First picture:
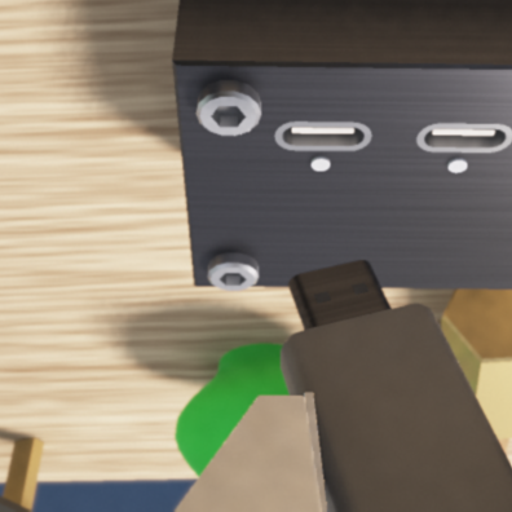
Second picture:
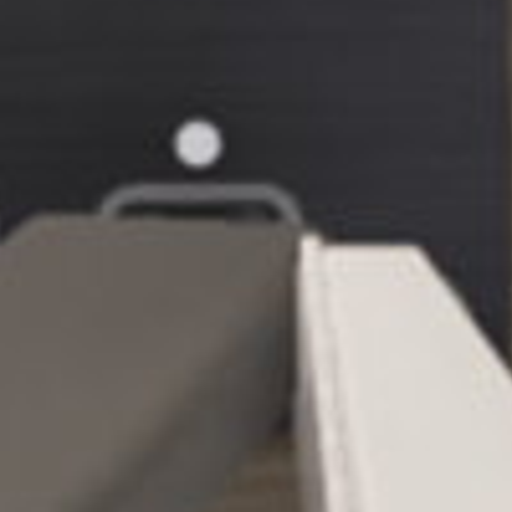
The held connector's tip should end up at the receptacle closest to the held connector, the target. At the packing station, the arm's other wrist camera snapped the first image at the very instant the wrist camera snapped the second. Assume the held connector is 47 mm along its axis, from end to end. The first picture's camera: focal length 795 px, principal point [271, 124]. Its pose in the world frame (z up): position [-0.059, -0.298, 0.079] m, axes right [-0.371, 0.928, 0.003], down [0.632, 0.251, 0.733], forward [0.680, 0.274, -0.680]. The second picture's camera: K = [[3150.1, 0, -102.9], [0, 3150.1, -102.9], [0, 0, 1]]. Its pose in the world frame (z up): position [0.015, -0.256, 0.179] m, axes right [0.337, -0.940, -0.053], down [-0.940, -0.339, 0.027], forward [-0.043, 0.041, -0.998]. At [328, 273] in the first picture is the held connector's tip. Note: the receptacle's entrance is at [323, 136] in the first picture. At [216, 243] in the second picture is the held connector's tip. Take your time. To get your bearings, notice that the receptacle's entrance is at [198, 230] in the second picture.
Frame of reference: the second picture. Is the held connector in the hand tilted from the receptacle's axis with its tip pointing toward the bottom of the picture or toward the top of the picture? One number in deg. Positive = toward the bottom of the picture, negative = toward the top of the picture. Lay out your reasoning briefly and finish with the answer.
Tip at [216, 243]
30 mm back along its center line: [28, 432]
If it were straight, that would be at [257, 360]
The difference has a component of 81.4 px toward the bottom of the picture
At about 28.0 px/mm, that's 81.4 / 28.0 = 2.9 mm
Its tail end leans asin(2.9 / 30) = 6° that way, so its tip points toward the top of the picture
Answer: -6
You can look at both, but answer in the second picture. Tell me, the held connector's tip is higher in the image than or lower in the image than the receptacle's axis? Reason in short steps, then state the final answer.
Tip at [216, 243], receptacle at [198, 230]
Gap along the axis ≈ 16.2 mm
Pushed straight in, it lands at [201, 199]
Its miss has a component of 30.9 px toward the top of the picture
Scale that way ≈ 19.97 px/mm
Offset = 30.9 / 19.97 = 1.5 mm
Answer: higher
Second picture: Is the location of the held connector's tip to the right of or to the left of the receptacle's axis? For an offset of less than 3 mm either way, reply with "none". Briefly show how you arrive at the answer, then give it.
Tip at [216, 243], receptacle at [198, 230]
Gap along the axis ≈ 16.2 mm
Pushed straight in, it lands at [201, 199]
Its miss has a component of 2.1 px right
Scale that way ≈ 20.11 px/mm
Offset = 2.1 / 20.11 = 0.1 mm
Answer: none
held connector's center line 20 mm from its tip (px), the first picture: [413, 473]
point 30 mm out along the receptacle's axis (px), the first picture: [340, 407]
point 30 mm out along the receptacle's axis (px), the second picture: [230, 328]
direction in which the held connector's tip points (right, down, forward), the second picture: [0.32, -0.12, 0.94]
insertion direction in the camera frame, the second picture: [0.05, -0.03, 1.00]
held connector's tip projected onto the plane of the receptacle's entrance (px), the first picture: [321, 145]
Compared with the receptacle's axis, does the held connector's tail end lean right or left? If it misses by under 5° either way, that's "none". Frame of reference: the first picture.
right
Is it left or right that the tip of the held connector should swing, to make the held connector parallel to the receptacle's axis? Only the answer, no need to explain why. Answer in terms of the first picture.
right
